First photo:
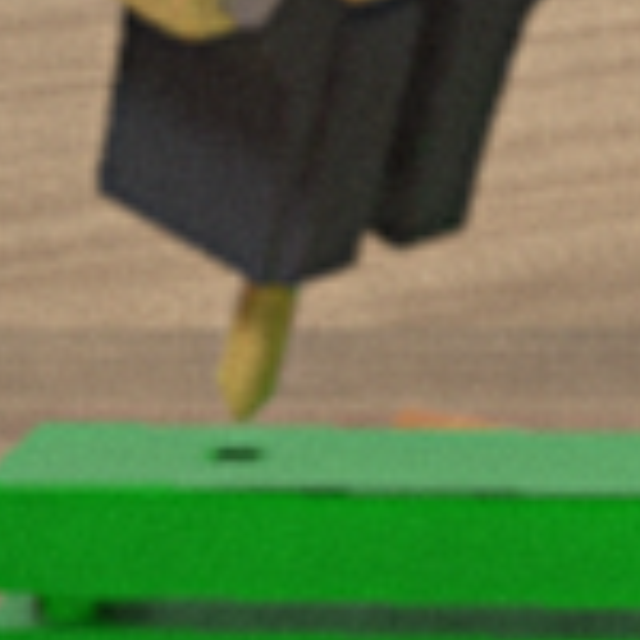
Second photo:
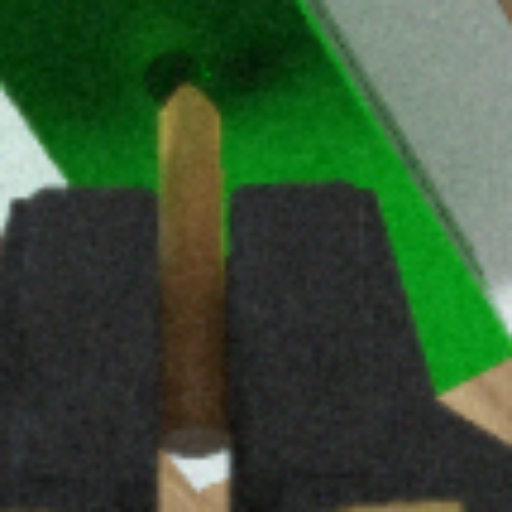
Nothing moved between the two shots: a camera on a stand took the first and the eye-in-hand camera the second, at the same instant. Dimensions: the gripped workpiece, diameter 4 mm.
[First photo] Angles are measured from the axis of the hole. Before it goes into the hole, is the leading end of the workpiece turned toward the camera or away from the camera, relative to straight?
away

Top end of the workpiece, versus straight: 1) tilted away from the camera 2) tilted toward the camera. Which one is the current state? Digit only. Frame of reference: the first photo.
2

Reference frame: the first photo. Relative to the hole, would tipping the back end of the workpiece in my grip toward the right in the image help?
No

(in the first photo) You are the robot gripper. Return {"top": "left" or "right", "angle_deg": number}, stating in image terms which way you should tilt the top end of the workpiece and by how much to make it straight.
{"top": "left", "angle_deg": 13}

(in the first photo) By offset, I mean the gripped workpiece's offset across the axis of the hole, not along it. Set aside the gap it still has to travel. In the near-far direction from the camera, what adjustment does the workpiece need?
Move it nearer the camera.

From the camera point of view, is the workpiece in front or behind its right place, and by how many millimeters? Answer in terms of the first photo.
Behind, 0.7 mm

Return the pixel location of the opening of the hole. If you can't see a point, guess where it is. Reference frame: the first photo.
[235, 454]

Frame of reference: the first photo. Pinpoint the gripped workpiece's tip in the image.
[239, 416]

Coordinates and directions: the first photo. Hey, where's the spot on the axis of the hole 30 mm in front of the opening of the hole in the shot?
[225, 6]

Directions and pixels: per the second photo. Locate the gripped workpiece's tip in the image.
[188, 92]

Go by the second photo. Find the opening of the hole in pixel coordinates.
[174, 78]

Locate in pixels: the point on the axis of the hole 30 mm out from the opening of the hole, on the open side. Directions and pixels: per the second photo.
[218, 328]

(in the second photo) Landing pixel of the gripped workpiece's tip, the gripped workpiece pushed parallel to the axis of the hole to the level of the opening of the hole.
[185, 75]

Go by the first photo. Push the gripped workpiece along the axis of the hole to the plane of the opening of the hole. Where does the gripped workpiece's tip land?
[240, 452]
